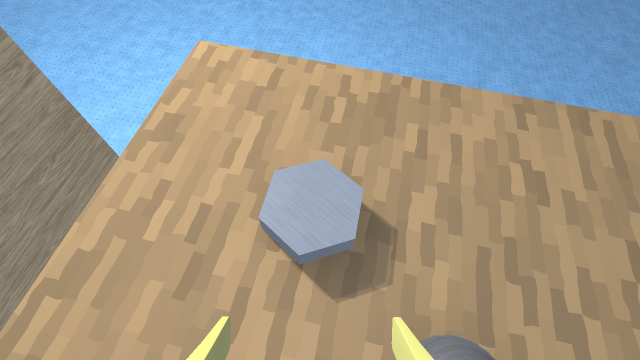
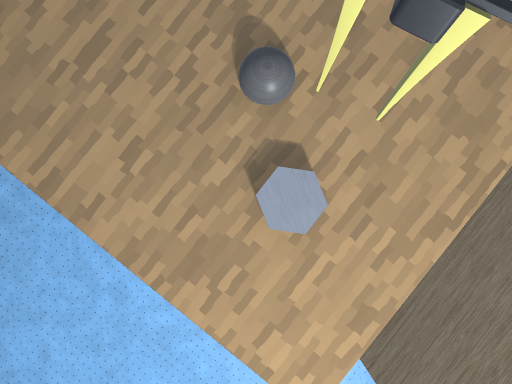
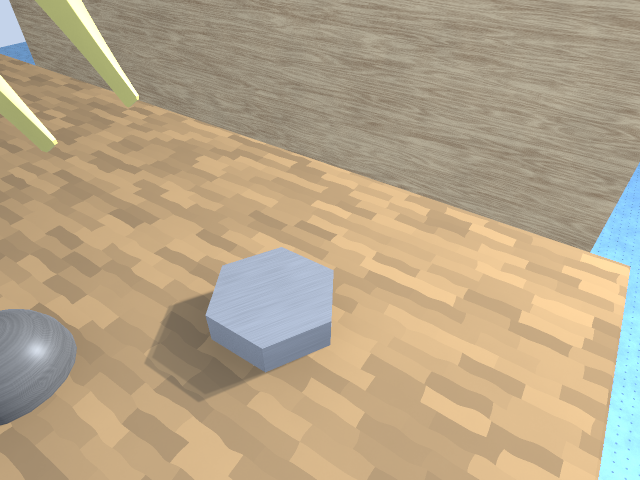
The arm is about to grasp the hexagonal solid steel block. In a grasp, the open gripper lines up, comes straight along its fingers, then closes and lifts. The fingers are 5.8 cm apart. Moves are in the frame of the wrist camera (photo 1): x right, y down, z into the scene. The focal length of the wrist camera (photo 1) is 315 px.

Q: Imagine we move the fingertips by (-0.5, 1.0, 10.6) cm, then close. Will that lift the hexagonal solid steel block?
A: No.

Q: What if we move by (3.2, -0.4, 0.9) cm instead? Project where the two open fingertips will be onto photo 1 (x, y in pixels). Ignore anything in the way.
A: (319, 310) and (469, 311)

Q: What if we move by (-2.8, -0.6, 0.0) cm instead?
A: (153, 314) and (315, 315)

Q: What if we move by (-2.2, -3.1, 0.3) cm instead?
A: (171, 243) and (329, 244)

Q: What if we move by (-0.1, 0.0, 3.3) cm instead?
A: (247, 296) and (372, 297)
